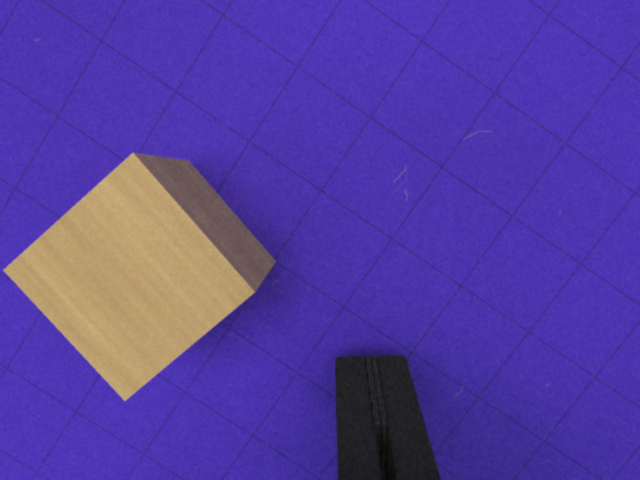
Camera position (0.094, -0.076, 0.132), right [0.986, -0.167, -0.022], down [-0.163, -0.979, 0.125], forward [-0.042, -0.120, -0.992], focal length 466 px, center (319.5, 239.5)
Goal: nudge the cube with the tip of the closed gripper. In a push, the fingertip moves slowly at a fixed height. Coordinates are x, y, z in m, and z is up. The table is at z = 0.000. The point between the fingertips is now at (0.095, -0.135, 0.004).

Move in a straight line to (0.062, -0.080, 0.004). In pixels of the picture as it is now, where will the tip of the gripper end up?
(219, 213)

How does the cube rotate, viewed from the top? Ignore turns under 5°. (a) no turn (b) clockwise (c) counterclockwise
c
